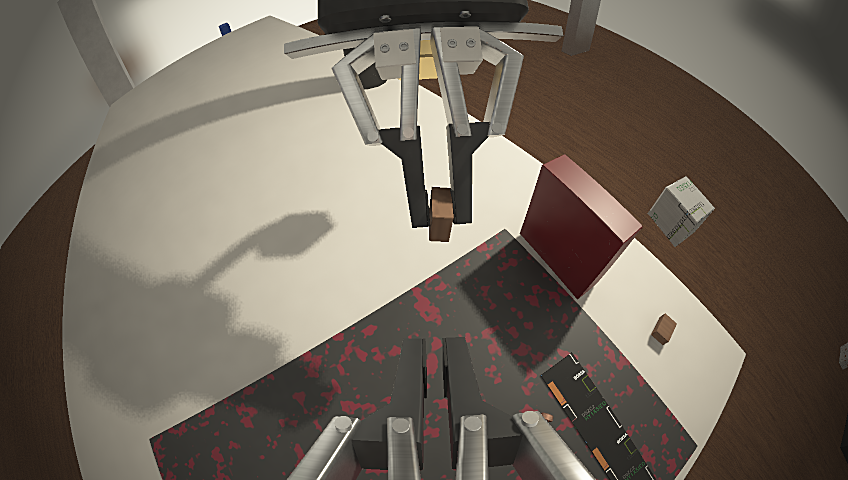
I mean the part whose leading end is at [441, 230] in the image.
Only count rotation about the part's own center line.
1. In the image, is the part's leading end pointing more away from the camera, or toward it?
Toward
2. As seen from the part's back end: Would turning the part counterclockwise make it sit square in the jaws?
No
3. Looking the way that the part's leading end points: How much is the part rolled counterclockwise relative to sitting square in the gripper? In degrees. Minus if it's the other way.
7
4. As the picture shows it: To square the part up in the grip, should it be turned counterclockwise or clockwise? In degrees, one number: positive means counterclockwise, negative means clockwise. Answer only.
7
